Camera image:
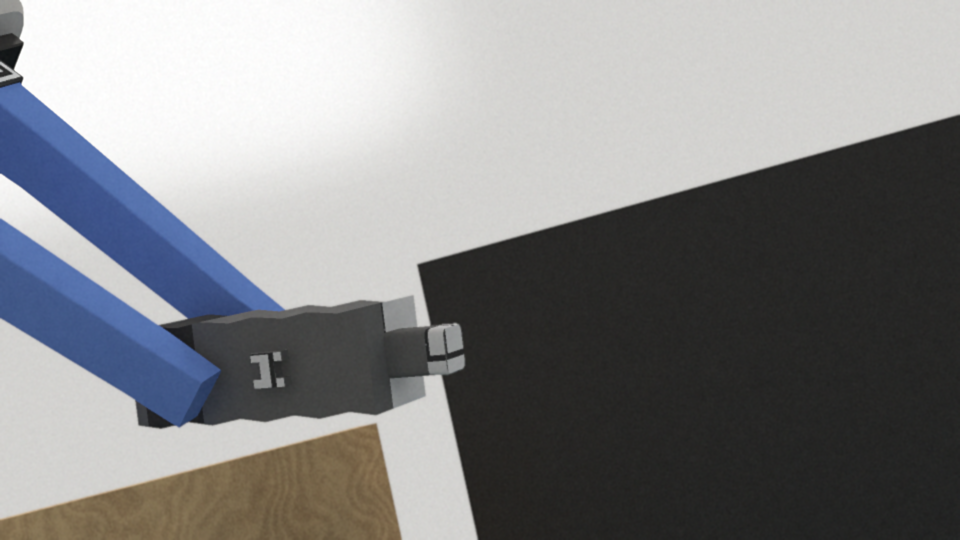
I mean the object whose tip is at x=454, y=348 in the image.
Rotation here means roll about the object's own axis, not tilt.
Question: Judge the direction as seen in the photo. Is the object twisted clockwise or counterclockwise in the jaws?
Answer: clockwise
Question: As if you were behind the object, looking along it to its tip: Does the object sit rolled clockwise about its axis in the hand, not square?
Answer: no
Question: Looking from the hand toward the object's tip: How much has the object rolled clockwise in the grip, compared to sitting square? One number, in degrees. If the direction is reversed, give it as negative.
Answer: -11
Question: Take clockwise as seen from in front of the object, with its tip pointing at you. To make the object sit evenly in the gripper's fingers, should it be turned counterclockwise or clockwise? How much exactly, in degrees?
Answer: counterclockwise, 11 deg
